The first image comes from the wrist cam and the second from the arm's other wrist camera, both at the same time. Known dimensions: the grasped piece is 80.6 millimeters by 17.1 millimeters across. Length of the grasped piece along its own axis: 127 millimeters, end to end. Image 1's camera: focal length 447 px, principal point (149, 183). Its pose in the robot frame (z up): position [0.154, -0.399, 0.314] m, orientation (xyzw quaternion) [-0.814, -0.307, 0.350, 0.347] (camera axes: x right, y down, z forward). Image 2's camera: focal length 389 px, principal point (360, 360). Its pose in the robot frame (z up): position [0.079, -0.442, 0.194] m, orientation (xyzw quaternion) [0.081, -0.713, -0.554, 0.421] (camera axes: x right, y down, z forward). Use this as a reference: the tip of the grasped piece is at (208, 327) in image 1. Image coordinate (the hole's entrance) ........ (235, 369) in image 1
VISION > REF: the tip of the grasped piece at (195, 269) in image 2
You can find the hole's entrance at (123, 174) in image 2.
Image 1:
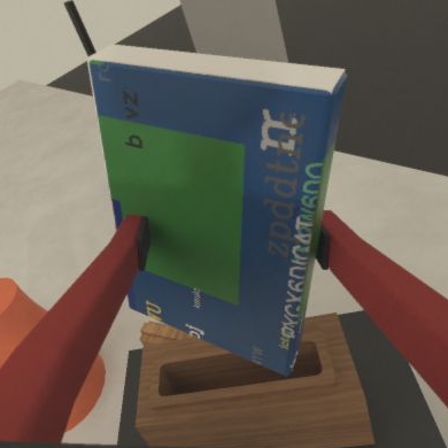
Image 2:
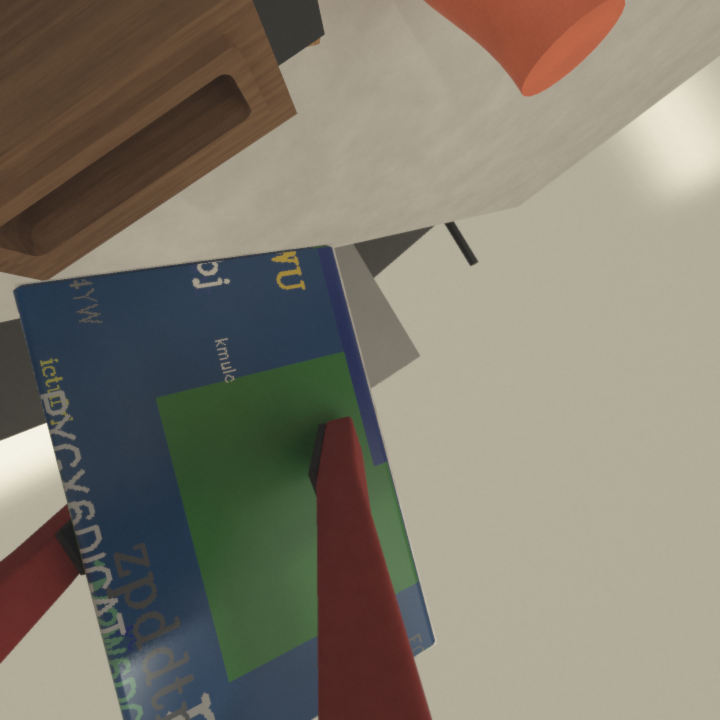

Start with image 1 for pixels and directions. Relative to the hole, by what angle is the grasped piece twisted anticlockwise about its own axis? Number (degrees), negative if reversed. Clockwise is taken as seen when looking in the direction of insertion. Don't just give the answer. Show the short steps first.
Across its tip, its midline runs from (137, 297) to (293, 362)
Matched to the hole, that would run from (124, 326) to (296, 327)
So it's rolled about 27° clockwise
Answer: -27
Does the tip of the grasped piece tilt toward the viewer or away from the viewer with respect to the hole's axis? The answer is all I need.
Away
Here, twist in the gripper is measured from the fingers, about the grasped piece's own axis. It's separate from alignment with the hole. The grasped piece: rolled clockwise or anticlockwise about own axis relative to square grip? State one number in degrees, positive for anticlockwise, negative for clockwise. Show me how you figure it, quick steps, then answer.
Across its tip, its midline runs from (137, 297) to (293, 362)
Square in the fingers, that would run from (124, 326) to (296, 327)
So it's rolled about 27° clockwise
Answer: -27
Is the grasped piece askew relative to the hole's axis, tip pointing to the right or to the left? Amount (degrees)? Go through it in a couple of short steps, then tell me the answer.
Tip at (208, 327)
50 mm back along its center line: (207, 248)
If it were straight, that would be at (173, 252)
The difference has a component of 32.4 px to the right
At about 2.45 px/mm, that's 32.4 / 2.45 = 13.2 mm
Its tail end leans asin(13.2 / 50) = 15° that way, so its tip points to the left
Answer: Left, 15°
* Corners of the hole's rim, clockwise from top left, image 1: (160, 364), (314, 339), (323, 374), (158, 397)
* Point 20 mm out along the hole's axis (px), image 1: (224, 345)
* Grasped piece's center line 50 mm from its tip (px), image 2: (238, 438)
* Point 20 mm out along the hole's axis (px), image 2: (158, 233)
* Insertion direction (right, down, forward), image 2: [-0.51, -0.86, 0.03]
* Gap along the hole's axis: 34.3 mm
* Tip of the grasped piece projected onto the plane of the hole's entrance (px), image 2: (136, 168)
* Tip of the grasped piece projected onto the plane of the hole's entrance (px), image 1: (228, 368)
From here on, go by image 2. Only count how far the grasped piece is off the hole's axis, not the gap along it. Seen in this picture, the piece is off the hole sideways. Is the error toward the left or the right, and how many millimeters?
Toward the right, 3.7 mm
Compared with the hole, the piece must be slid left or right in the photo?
Left
